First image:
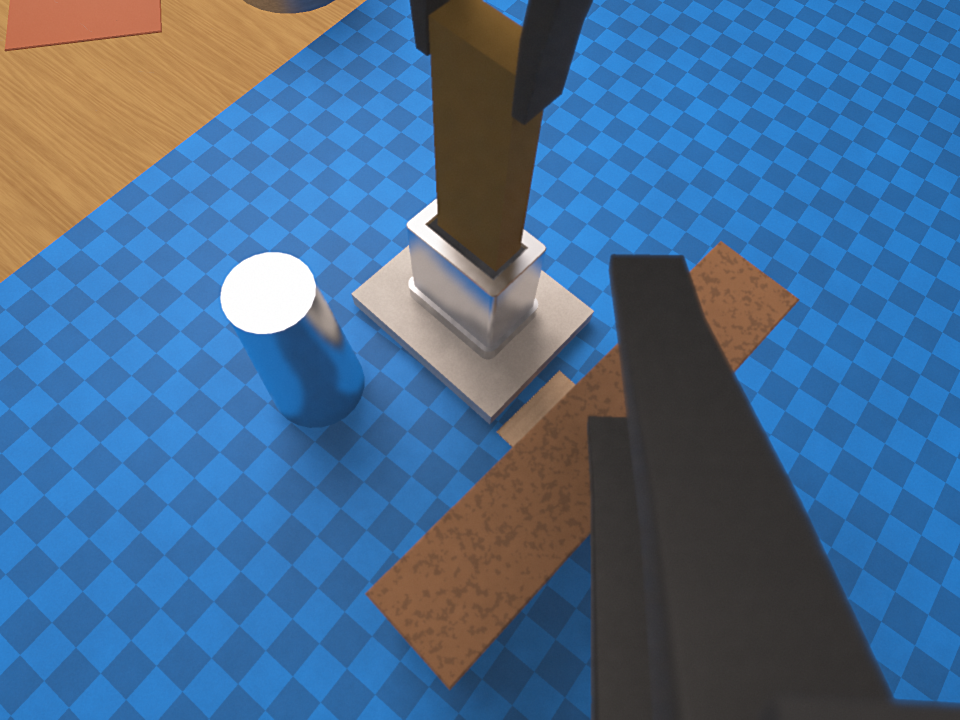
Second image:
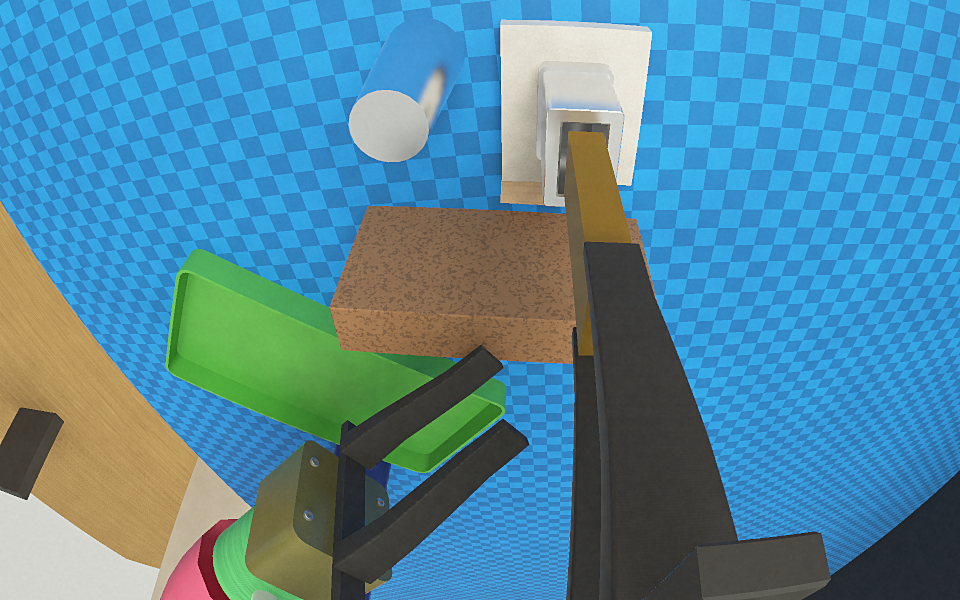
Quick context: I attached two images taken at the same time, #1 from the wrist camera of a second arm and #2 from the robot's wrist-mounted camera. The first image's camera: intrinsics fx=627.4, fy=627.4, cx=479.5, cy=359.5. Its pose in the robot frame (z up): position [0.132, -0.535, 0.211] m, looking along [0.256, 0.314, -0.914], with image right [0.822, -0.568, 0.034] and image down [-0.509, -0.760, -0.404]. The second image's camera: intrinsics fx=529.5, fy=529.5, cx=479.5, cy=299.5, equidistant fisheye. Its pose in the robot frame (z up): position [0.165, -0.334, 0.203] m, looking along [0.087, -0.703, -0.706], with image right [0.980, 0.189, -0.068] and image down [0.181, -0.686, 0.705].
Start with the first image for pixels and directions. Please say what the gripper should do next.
It's lined up and straight, so slide it straight in.
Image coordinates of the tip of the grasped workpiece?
(478, 236)
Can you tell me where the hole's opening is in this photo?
(476, 236)
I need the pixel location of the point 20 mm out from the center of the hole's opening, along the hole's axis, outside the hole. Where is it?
(477, 200)
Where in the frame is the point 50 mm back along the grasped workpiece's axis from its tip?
(484, 135)
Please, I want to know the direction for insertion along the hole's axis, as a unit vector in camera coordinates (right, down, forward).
[-0.03, 0.40, 0.91]
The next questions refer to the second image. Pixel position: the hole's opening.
(582, 161)
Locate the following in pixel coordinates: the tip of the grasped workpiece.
(582, 163)
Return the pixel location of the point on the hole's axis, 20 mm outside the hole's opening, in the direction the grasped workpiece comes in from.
(587, 189)
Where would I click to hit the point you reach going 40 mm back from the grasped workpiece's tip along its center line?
(593, 224)
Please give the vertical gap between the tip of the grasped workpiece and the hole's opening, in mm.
0.2 mm
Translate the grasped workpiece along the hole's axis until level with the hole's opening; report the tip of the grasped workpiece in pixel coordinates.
(582, 163)
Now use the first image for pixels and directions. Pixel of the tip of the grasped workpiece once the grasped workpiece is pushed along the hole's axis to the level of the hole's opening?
(478, 237)
